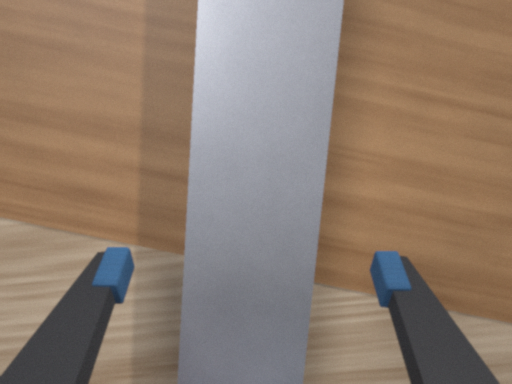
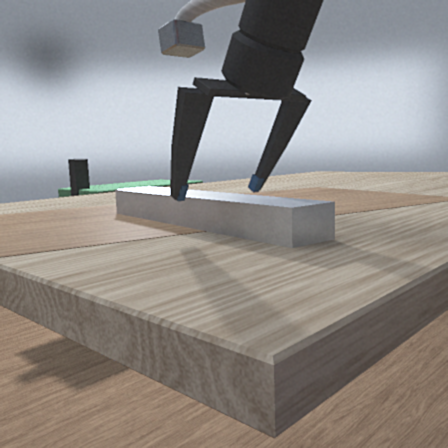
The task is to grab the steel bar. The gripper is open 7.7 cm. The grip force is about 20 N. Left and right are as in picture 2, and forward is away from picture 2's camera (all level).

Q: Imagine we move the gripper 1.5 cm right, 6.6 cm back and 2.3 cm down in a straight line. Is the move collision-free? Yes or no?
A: No
